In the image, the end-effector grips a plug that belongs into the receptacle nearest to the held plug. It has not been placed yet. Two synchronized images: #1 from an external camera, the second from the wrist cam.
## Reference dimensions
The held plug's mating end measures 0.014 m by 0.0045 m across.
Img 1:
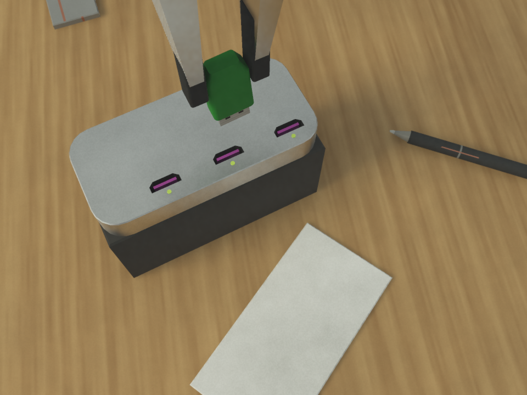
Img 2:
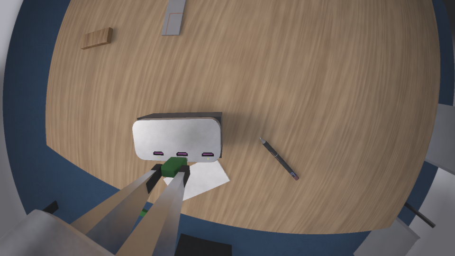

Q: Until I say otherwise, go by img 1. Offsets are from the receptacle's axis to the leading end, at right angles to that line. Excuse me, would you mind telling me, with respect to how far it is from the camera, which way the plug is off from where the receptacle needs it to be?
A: Too far from the camera
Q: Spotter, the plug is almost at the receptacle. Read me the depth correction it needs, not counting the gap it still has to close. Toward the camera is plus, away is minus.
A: +6 mm
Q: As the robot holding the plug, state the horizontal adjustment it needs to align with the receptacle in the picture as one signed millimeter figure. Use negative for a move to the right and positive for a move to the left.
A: +4 mm
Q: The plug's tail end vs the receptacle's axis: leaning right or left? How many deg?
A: left, 3.5 degrees
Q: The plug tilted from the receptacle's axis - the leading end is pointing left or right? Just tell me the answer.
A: right
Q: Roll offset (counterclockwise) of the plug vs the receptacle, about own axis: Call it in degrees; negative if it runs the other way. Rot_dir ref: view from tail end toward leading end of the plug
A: -0.3
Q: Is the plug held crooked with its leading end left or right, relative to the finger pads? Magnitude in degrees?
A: right, 3.4 degrees
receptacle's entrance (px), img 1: (227, 154)
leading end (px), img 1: (233, 115)
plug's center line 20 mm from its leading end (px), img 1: (227, 90)
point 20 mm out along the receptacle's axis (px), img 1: (224, 132)
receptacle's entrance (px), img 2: (182, 154)
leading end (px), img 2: (181, 158)
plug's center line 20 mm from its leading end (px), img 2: (175, 165)
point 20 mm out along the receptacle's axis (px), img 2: (177, 160)
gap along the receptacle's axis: 24 mm
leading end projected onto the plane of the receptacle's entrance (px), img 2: (186, 151)
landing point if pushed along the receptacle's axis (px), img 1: (235, 142)
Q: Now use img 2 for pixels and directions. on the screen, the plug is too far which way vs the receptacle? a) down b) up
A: b
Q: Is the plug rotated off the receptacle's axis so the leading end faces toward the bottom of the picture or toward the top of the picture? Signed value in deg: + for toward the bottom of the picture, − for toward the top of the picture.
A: 0.9
